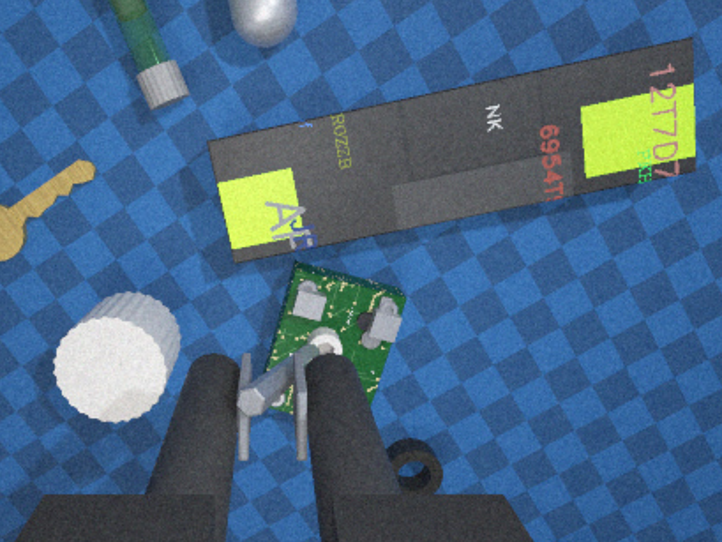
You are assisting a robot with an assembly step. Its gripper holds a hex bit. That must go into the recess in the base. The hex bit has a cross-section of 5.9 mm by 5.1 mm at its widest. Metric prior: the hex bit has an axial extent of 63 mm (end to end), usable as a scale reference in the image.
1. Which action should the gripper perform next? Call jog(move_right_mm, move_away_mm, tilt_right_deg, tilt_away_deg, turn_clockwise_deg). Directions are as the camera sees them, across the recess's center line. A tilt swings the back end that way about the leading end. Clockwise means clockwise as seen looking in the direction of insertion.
jog(4.4, 10.8, 11, 16, 1)
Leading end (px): (311, 352)
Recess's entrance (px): (325, 351)
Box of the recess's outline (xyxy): [316, 342, 334, 359]
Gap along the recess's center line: 26 mm
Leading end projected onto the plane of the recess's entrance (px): (306, 324)
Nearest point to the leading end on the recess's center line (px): (333, 383)
